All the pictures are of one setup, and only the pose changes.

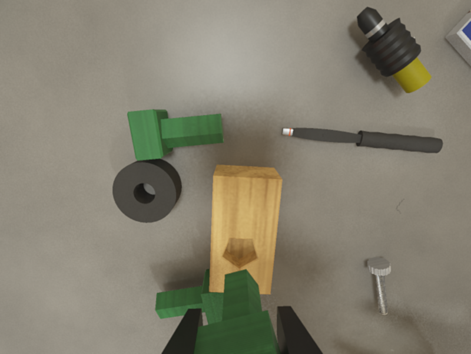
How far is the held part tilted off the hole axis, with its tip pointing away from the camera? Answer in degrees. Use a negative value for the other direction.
0
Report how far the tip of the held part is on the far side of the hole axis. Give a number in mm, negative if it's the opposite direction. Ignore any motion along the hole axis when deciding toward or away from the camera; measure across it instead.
2
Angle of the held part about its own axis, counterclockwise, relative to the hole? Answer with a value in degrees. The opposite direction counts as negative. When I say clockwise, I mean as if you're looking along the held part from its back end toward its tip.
19
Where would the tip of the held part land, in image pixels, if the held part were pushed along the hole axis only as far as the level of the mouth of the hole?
(238, 256)

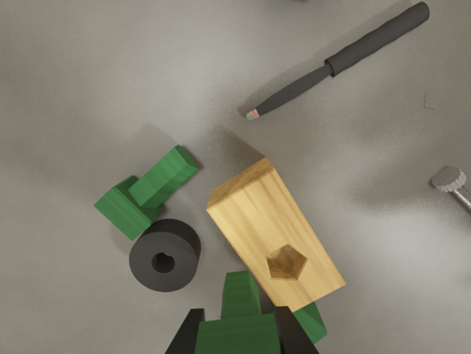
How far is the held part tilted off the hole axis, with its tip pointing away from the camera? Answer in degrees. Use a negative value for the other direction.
0
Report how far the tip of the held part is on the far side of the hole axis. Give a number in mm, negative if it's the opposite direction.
3
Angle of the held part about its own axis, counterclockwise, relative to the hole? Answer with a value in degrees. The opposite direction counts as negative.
-25
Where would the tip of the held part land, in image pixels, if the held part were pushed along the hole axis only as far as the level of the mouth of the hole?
(239, 278)

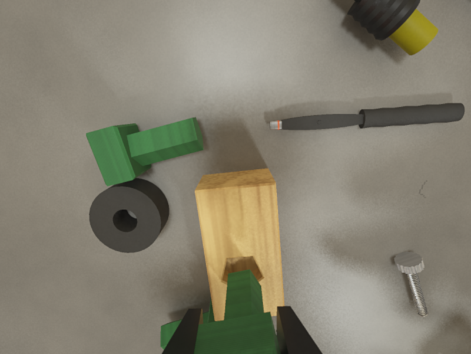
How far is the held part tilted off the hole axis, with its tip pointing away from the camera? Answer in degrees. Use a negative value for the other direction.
0
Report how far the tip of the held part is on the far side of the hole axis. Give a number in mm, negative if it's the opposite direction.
3
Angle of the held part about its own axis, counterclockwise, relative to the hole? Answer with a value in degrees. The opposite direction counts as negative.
8
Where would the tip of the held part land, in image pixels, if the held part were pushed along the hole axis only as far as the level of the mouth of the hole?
(242, 279)

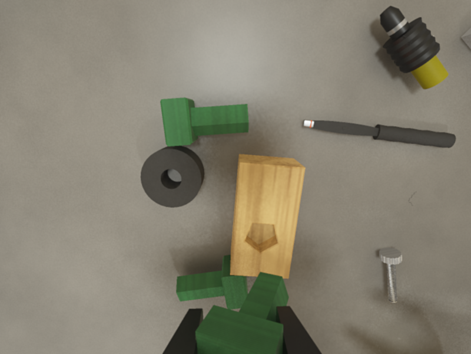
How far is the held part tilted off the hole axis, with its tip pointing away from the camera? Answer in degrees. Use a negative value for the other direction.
7
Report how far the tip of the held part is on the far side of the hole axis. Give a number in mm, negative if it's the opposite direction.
7
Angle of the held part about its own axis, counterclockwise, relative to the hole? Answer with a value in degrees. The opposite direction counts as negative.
6
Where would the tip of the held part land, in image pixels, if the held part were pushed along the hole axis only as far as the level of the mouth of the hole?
(262, 249)

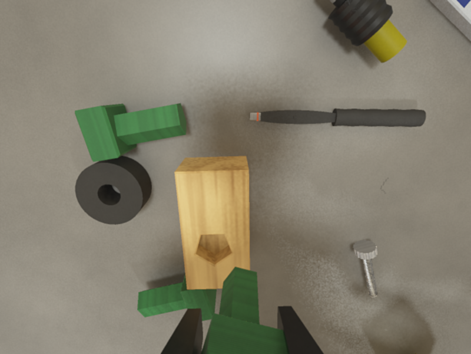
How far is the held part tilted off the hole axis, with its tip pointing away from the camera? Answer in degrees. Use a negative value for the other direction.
0
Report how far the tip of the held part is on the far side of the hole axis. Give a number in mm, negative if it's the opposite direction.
4
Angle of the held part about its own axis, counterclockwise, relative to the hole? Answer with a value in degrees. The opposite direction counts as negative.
-16
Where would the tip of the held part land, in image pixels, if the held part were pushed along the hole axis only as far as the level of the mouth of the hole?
(240, 256)

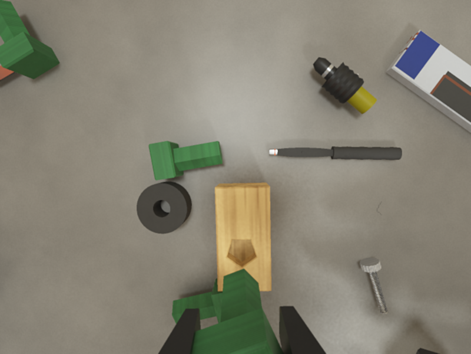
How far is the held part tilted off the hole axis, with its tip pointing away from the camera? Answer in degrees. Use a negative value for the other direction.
-11
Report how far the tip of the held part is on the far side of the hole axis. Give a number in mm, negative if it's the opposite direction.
-2
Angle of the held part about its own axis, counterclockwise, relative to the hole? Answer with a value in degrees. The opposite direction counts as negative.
22
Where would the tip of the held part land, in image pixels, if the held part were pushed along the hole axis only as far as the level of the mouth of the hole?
(241, 248)

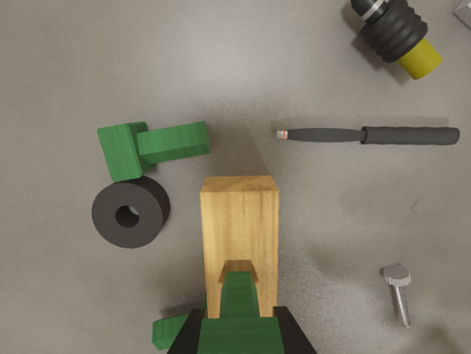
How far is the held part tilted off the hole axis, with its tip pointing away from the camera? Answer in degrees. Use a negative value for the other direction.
0
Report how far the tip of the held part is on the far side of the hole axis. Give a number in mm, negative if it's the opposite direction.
0
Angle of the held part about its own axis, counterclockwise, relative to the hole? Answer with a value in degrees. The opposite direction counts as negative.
0
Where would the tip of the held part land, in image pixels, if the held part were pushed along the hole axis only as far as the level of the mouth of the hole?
(238, 275)

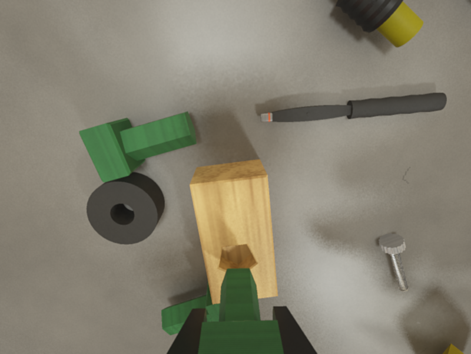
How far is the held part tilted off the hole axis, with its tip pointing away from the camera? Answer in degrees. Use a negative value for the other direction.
0
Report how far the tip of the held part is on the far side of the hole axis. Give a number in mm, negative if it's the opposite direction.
2
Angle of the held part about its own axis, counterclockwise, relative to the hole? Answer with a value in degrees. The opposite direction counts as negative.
-6
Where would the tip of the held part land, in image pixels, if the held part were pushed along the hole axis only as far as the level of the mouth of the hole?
(237, 264)
